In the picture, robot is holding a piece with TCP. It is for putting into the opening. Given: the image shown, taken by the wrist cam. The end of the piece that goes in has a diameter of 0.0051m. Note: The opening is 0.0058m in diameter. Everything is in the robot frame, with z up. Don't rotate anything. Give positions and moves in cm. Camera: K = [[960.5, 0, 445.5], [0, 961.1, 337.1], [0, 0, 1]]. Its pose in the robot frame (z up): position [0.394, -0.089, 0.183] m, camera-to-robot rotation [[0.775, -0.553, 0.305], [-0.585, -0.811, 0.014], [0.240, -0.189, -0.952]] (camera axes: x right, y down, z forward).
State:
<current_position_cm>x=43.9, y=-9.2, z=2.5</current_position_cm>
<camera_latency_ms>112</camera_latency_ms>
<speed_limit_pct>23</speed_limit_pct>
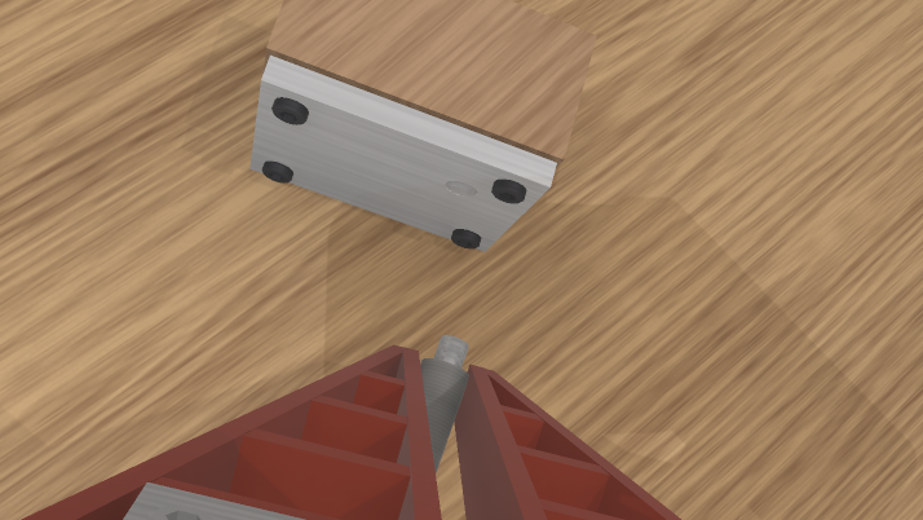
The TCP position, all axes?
x=43.9, y=-9.2, z=2.5
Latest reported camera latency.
112 ms
